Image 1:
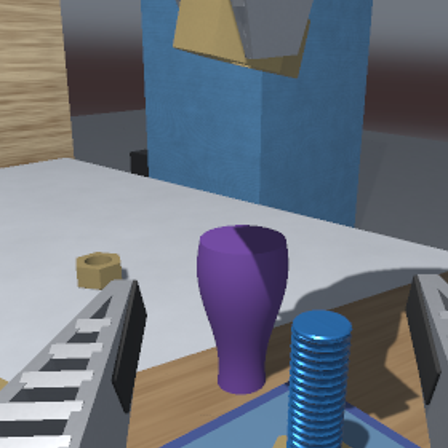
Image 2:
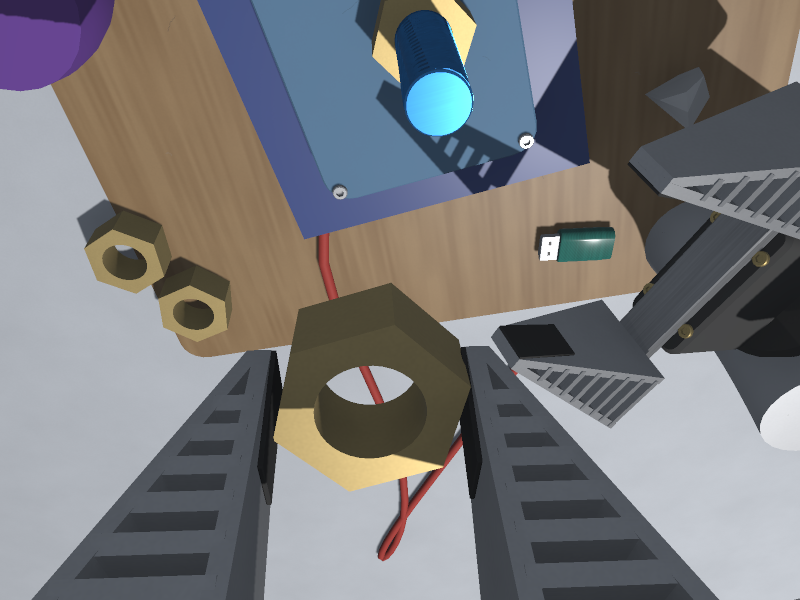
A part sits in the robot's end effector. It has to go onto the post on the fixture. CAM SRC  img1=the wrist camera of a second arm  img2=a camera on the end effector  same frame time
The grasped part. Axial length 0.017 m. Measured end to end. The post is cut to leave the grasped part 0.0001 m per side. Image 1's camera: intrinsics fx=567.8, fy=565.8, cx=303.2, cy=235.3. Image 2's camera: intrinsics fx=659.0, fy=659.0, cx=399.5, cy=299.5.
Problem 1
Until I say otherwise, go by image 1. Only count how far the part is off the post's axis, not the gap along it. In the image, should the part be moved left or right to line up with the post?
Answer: Right
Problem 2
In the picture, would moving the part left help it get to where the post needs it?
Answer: No
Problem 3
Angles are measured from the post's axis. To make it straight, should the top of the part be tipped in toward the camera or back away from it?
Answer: It should be tipped 5 degrees in toward the camera.
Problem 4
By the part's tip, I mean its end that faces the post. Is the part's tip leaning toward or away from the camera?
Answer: It's leaning toward the camera.
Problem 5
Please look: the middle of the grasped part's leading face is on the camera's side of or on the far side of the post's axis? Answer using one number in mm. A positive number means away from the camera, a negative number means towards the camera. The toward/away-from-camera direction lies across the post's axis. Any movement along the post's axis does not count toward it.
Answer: 8.4
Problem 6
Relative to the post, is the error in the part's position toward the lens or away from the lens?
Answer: Away from the lens
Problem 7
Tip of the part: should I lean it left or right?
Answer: Right.
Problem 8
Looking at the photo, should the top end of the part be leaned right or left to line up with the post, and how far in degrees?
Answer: Left, 11°
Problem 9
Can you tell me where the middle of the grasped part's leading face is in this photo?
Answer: x=237, y=63
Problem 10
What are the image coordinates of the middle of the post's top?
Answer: x=322, y=322
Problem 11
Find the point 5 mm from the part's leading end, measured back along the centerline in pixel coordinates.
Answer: x=240, y=46
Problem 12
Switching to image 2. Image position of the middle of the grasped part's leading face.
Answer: x=369, y=363
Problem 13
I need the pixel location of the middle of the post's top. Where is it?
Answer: x=439, y=104
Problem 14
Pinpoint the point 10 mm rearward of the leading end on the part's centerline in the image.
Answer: x=370, y=391
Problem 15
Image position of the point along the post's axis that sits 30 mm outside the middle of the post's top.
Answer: x=450, y=153
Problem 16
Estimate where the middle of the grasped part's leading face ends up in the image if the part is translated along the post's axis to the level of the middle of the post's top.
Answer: x=366, y=176
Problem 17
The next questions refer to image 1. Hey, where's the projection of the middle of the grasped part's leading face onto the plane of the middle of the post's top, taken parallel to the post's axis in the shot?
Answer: x=235, y=308
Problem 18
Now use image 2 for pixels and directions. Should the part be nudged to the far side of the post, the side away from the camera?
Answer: No
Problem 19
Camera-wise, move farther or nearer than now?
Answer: Nearer
